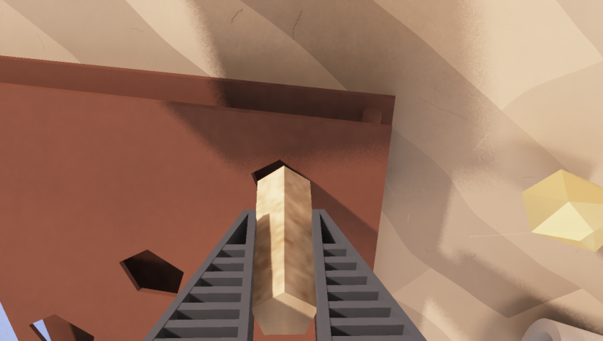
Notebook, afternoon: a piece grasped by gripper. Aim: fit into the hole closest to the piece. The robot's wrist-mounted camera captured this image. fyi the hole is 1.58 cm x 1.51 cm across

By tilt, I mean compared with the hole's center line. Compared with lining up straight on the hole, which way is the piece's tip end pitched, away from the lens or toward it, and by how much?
Away from the lens, 4°
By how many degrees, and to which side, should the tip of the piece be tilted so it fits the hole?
11° to the right
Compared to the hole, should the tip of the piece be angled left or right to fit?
Right.
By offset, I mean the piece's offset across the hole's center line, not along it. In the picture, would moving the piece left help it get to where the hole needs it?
Yes
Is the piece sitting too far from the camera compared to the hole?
No
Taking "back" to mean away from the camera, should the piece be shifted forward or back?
back
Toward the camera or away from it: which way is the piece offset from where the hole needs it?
Toward
